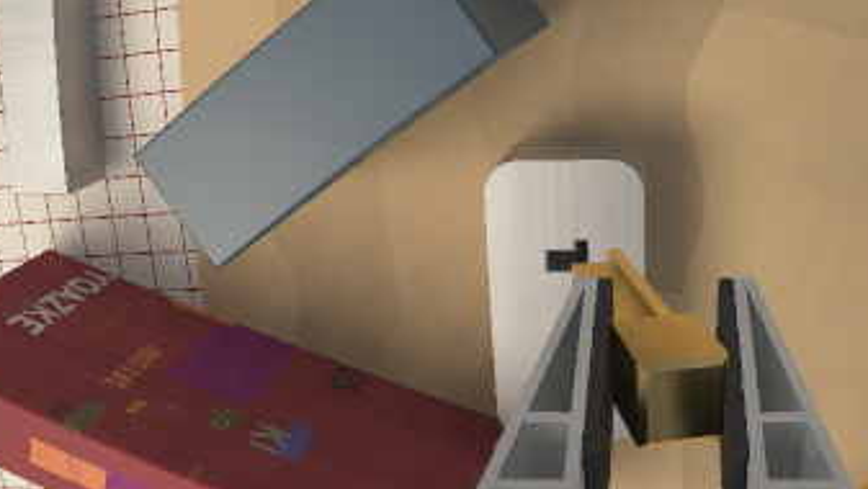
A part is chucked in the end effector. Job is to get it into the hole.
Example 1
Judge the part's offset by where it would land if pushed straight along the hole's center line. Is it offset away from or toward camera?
Toward
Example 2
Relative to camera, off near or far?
Near
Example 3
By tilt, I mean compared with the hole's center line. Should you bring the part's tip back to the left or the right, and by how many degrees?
The right, 15°
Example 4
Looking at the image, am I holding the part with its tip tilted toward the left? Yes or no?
Yes
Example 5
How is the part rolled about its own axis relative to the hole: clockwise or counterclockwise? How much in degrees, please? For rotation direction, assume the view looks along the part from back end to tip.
0°
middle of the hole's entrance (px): (566, 261)
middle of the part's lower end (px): (595, 273)
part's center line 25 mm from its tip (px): (632, 327)
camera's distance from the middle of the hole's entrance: 20.4 cm
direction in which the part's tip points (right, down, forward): [-0.26, -0.32, 0.91]
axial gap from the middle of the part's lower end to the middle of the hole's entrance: 39 mm
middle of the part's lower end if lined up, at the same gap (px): (545, 331)
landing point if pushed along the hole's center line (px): (609, 212)
